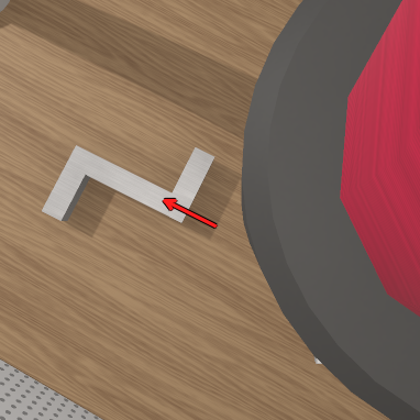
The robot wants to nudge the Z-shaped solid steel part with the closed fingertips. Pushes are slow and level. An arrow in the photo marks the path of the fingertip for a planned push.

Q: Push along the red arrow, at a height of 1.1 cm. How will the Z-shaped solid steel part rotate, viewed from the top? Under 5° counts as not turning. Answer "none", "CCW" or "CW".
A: none
